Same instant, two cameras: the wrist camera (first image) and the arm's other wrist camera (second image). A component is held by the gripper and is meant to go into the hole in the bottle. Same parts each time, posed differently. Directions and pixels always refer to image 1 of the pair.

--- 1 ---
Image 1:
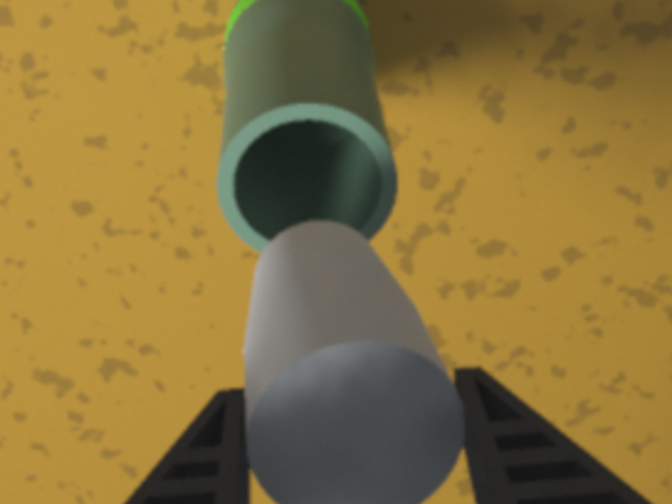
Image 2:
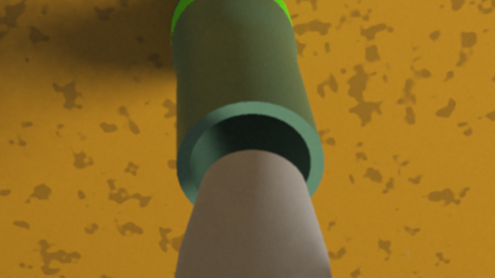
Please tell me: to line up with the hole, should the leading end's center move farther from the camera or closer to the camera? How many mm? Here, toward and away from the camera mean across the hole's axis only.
7 mm closer

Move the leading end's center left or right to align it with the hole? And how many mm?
1 mm left
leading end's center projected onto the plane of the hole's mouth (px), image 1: [312, 217]
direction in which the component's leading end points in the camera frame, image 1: [-0.08, -0.29, 0.96]
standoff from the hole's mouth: 19 mm

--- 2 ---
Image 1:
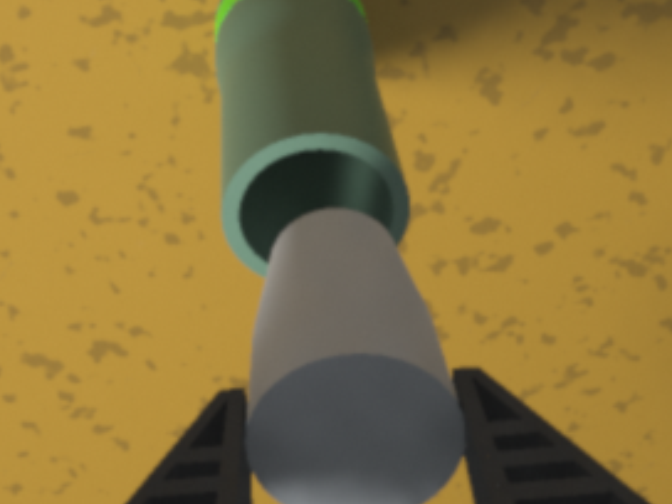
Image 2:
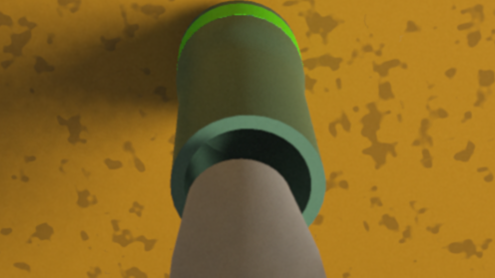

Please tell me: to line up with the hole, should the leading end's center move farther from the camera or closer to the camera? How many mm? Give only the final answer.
2 mm closer

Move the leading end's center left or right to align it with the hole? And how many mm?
2 mm left
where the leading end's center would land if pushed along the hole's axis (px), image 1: [327, 223]
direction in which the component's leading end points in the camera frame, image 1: [0.00, -0.37, 0.93]
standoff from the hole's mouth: 11 mm

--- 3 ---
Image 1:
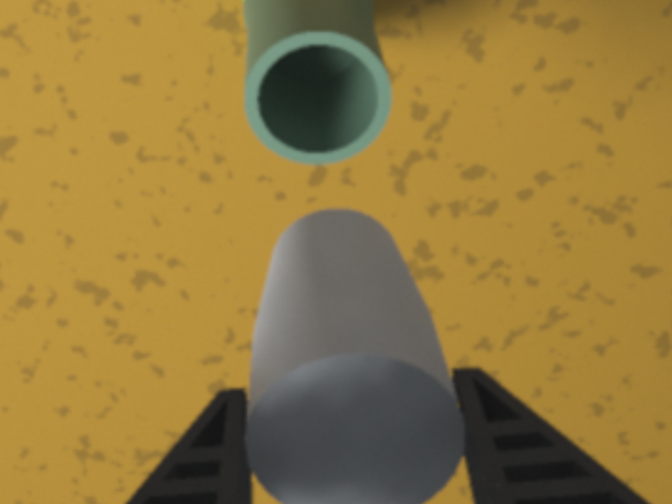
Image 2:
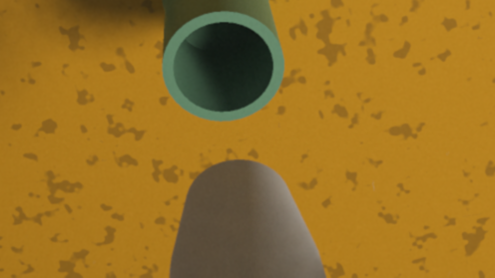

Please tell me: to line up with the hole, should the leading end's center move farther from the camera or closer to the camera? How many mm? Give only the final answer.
0 mm

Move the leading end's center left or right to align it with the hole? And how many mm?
0 mm
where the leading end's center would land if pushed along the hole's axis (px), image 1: [317, 100]
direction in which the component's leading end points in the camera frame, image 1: [0.00, -0.37, 0.93]
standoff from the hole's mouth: 64 mm

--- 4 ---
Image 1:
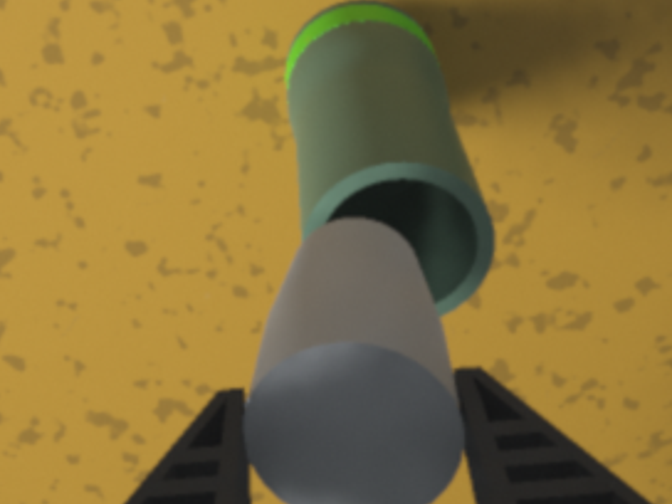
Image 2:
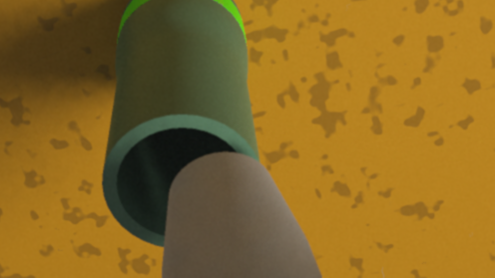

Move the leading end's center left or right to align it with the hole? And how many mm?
8 mm right
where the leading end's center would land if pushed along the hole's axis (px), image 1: [352, 254]
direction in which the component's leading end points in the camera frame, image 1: [0.10, -0.30, 0.95]
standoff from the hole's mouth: 6 mm

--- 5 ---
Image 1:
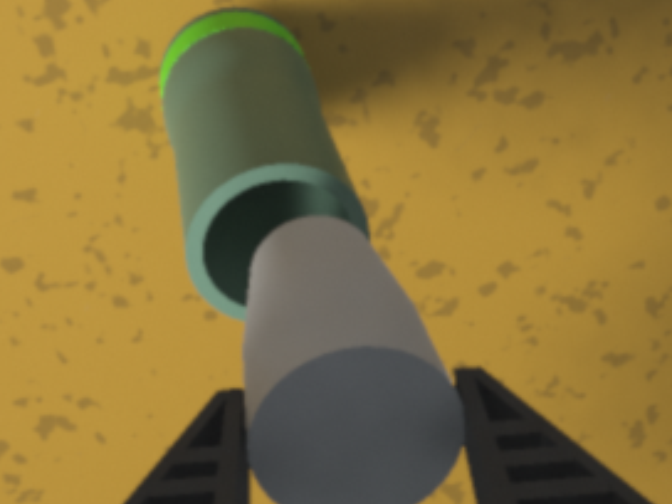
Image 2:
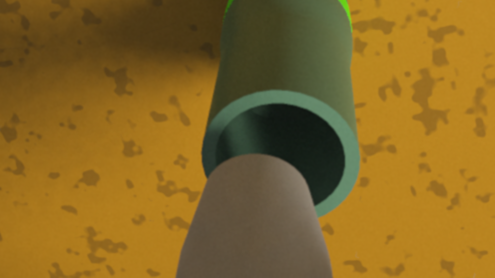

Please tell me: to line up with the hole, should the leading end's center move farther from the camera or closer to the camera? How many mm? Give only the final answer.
1 mm farther

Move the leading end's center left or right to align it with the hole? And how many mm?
5 mm left
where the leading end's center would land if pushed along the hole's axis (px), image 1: [302, 235]
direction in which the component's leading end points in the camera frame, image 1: [-0.10, -0.32, 0.94]
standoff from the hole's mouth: 11 mm
